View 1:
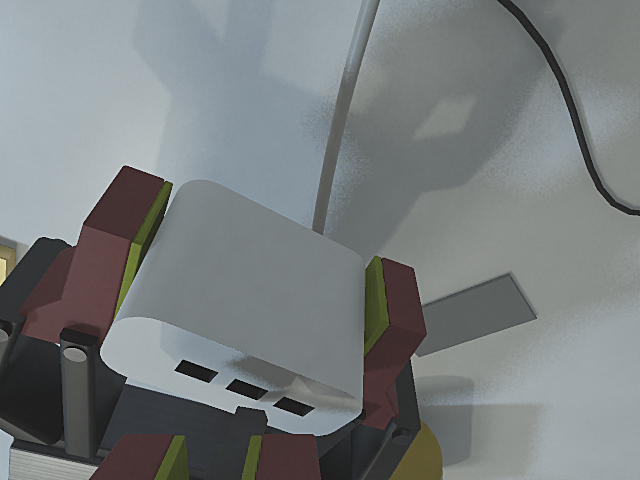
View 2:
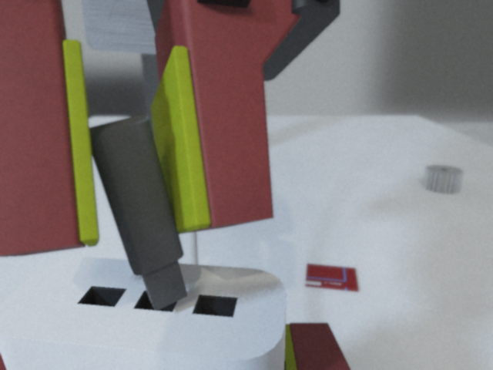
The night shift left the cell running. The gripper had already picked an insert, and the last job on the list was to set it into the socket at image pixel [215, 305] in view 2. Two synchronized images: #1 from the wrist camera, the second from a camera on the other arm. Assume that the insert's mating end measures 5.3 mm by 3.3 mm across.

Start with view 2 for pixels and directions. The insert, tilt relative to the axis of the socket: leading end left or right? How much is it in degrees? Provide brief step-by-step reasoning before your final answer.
Leading end at (168, 297)
20 mm back along its center line: (133, 182)
If it were straight, that would be at (154, 178)
The difference has a component of 20.4 px left
At about 7.67 px/mm, that's 20.4 / 7.67 = 2.7 mm
Its rear end leans asin(2.7 / 20) = 8° that way, so its leading end points right
So: right, 8°
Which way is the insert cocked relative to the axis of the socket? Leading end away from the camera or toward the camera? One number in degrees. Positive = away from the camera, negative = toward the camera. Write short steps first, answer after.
Leading end at (168, 297)
20 mm back along its center line: (133, 182)
If it were straight, that would be at (154, 178)
The difference has a component of 1.1 px toward the camera
At about 2.71 px/mm, that's 1.1 / 2.71 = 0.4 mm
Its rear end leans asin(0.4 / 20) = 1° that way, so its leading end points away from the camera
So: 1
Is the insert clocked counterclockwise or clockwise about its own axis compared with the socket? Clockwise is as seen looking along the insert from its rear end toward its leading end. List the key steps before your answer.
Across its leading end, its midline runs from (152, 305) to (184, 290)
Matched to the socket, that would run from (152, 298) to (184, 297)
So it's rolled about 37° counterclockwise
So: counterclockwise
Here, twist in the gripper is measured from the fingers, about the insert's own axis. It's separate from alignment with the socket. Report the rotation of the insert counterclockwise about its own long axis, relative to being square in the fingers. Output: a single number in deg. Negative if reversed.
6
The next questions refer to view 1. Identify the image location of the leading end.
(253, 412)
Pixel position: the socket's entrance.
(293, 406)
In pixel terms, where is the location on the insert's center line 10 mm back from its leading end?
(234, 468)
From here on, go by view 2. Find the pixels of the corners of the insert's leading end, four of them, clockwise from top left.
(149, 299), (180, 285), (188, 296), (155, 311)
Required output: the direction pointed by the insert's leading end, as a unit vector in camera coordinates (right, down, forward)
[0.14, 0.90, 0.42]
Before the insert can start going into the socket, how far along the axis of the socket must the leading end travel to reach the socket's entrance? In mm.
2.6 mm
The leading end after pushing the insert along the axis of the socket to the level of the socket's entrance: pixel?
(170, 310)
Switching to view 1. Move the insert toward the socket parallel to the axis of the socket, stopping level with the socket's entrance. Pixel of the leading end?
(255, 399)
